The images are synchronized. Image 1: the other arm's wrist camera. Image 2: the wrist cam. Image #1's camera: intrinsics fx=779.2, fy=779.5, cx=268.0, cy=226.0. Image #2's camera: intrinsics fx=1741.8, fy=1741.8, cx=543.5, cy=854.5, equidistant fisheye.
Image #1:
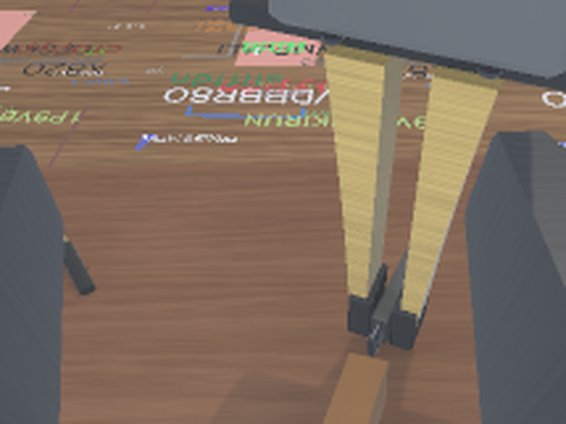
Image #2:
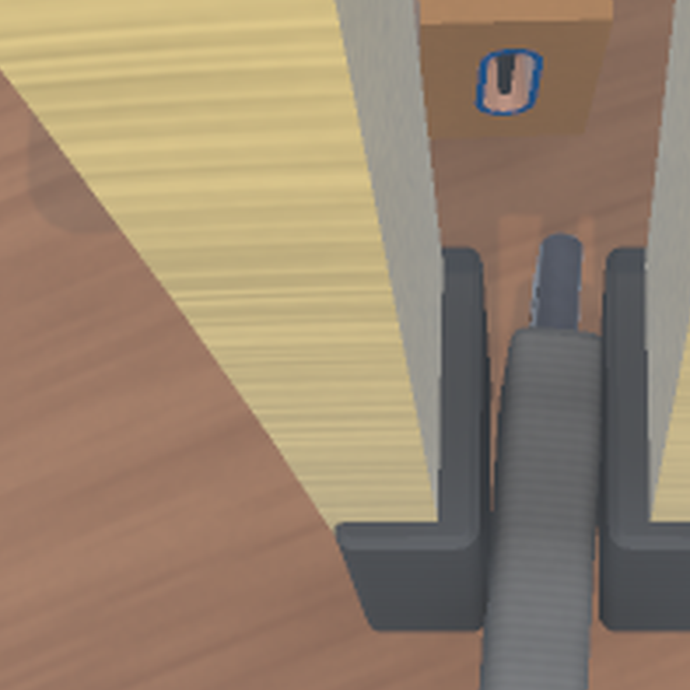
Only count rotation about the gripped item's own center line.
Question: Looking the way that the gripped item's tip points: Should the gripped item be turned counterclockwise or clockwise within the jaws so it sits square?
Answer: counterclockwise
